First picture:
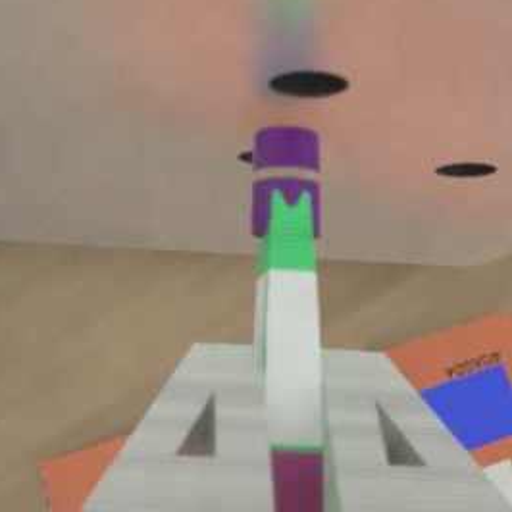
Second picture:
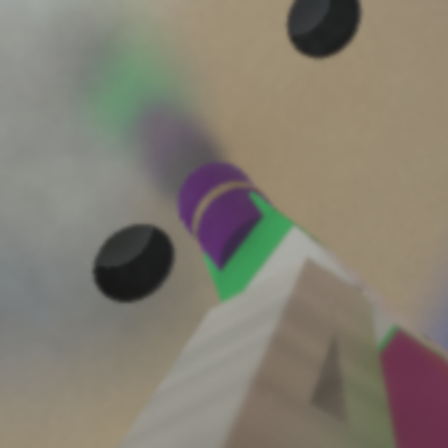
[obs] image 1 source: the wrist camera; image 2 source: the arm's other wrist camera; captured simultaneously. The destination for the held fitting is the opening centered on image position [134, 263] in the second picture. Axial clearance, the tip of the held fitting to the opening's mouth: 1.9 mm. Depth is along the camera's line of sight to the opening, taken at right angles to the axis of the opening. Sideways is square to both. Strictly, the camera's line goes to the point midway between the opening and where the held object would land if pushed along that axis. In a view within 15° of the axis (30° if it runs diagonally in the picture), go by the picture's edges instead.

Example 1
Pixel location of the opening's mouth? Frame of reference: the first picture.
x=308, y=85
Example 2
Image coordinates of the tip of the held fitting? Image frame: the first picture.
x=286, y=135
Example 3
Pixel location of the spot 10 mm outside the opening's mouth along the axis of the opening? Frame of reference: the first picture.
x=309, y=216
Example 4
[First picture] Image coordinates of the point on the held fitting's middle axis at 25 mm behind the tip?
x=283, y=469
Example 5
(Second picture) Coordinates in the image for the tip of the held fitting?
x=212, y=196
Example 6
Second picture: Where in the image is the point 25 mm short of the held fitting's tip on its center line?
x=392, y=423
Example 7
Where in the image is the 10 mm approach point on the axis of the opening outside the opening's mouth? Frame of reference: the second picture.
x=181, y=344
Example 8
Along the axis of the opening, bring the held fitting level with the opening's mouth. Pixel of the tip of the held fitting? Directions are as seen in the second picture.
x=203, y=184
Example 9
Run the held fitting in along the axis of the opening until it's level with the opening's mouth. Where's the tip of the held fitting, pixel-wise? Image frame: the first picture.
x=286, y=113
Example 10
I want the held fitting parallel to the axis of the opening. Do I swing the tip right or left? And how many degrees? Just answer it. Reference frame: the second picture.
0°
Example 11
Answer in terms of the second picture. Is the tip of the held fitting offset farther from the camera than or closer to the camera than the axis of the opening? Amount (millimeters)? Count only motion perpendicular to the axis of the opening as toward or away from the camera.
closer, 1.9 mm
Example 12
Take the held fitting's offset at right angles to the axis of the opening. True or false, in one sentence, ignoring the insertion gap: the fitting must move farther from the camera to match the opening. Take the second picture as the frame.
True, it must move farther from the camera.
